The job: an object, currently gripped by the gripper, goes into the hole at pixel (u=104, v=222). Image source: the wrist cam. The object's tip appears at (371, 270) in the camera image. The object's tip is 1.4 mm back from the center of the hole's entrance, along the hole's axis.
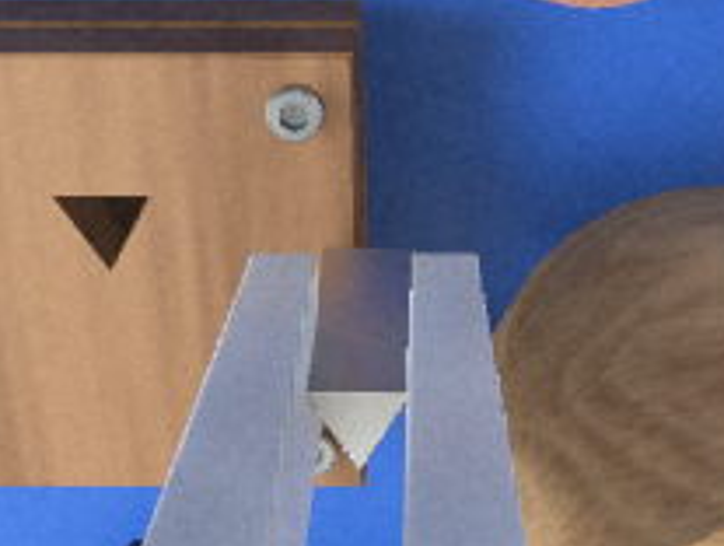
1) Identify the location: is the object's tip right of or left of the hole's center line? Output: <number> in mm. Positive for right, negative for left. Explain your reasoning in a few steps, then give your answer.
Tip at (371, 270), hole at (104, 222)
Gap along the axis ≈ 1.4 mm
Pushed straight in, it lands at (372, 263)
Its miss has a component of 268.4 px right
Scale that way ≈ 10.27 px/mm
Offset = 268.4 / 10.27 = 26.1 mm
=> 26.1

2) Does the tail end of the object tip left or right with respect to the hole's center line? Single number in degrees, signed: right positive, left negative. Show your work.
Tip at (371, 270)
20 mm back along its center line: (361, 382)
If it were straight, that would be at (361, 382)
The difference has a component of 0.0 px left
At about 11.75 px/mm, that's 0.0 / 11.75 = 0.0 mm
Its tail end leans asin(0.0 / 20) = 0° that way
=> 0

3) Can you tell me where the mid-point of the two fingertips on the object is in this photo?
(365, 338)

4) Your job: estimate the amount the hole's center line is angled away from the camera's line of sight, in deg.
29

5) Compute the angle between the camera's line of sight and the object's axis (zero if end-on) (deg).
28

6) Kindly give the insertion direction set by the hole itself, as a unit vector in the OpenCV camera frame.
[0.00, -0.45, 0.89]

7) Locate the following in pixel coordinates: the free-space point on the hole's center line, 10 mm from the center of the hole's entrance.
(79, 270)

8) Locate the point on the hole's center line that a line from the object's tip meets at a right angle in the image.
(101, 228)
